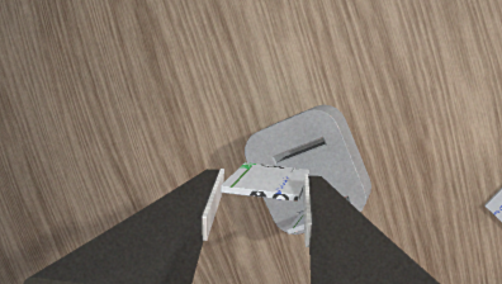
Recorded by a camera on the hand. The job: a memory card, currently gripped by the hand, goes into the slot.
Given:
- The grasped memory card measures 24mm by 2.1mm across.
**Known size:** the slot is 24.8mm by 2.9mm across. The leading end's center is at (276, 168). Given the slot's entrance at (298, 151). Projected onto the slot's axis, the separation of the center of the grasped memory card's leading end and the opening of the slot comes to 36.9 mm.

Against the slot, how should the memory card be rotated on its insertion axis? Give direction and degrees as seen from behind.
Anticlockwise 29°
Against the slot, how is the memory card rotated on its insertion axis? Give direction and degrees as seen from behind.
Clockwise 29°
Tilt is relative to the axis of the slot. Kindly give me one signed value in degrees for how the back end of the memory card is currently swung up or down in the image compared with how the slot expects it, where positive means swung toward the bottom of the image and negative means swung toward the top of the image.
-2°
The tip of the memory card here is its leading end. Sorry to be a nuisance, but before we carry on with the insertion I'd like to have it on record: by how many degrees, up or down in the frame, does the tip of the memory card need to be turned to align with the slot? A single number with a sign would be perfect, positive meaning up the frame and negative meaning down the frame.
+2°
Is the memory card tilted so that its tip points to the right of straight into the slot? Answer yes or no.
no
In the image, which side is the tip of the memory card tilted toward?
Left
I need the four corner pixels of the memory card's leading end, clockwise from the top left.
(245, 162), (309, 169), (309, 175), (244, 167)
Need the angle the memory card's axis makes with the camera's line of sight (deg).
17°
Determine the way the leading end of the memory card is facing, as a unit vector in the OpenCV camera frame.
[0.09, -0.30, 0.95]
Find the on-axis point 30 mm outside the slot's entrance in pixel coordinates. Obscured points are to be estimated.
(276, 168)
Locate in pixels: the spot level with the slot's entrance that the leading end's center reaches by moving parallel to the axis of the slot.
(304, 146)
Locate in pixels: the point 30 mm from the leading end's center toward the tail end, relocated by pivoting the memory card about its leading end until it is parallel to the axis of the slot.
(244, 194)
